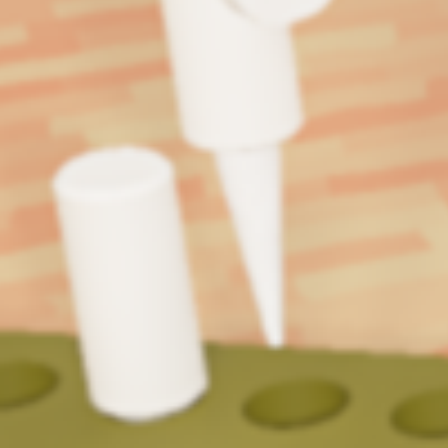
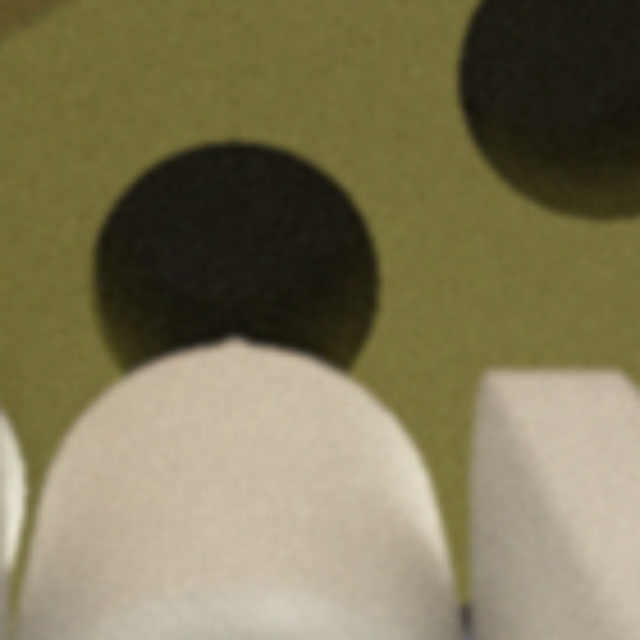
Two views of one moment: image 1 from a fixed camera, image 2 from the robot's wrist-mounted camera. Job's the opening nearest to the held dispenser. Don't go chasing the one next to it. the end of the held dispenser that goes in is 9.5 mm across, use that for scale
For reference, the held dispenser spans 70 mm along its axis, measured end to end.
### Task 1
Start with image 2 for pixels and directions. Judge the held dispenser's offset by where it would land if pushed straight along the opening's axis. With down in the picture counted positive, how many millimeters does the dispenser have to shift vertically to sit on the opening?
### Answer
-1.7 mm
